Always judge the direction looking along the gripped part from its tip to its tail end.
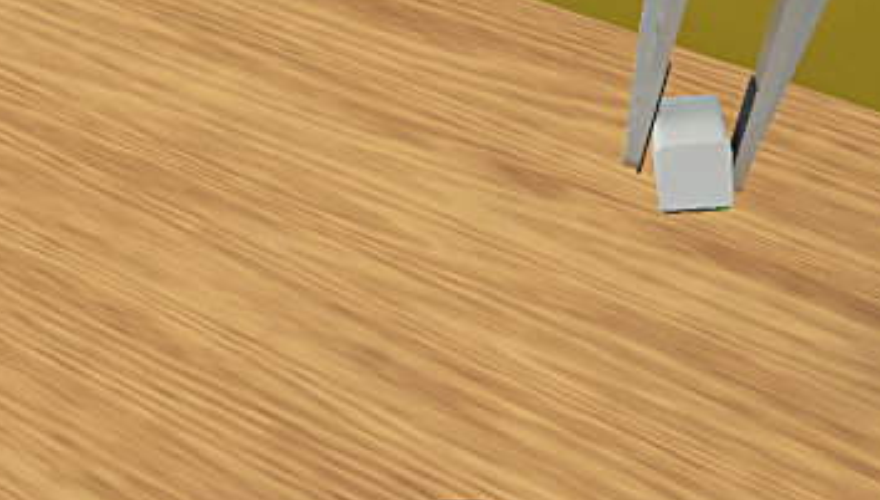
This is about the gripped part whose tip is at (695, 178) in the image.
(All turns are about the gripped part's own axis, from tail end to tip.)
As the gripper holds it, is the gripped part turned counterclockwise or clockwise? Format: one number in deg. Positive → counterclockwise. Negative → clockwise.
18
